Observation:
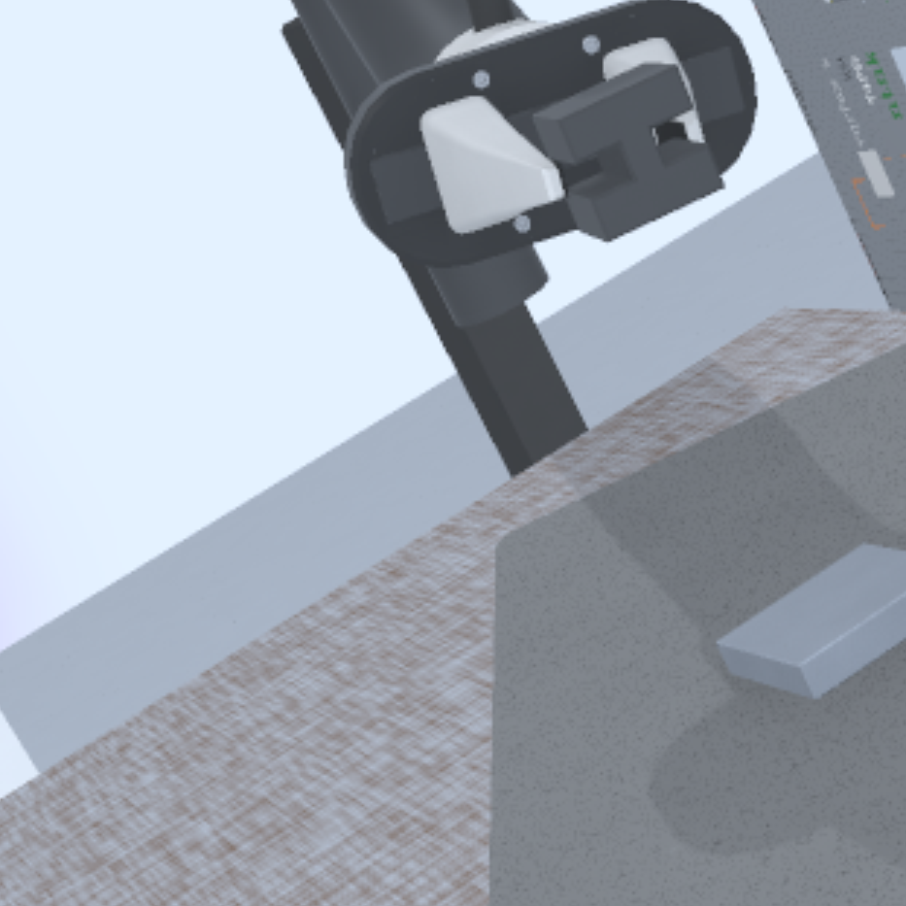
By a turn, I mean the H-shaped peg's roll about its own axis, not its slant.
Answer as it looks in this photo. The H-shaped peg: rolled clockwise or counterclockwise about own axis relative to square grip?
Counterclockwise
